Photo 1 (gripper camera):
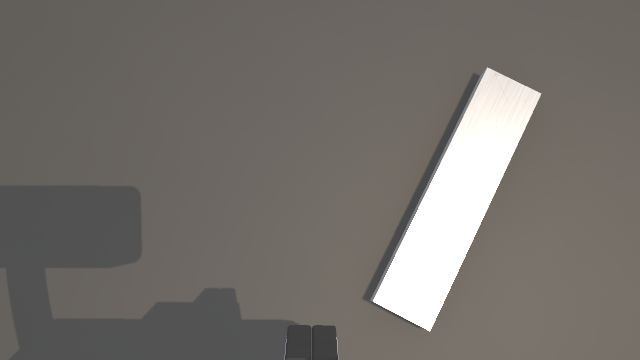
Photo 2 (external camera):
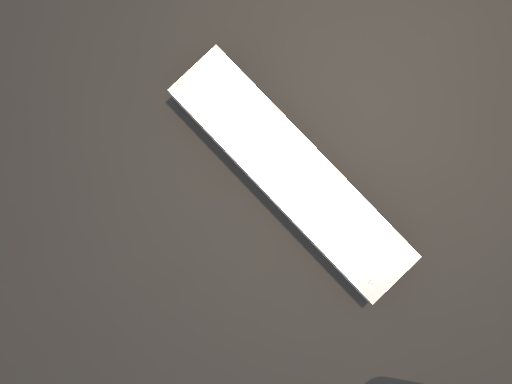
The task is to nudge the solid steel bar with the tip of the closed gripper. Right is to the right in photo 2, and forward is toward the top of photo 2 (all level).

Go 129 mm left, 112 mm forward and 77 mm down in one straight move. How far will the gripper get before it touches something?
All the way
